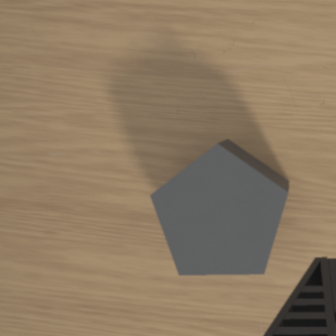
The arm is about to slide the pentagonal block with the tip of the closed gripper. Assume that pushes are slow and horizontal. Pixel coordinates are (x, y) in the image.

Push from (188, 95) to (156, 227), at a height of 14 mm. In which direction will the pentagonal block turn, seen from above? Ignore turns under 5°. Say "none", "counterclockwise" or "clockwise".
counterclockwise
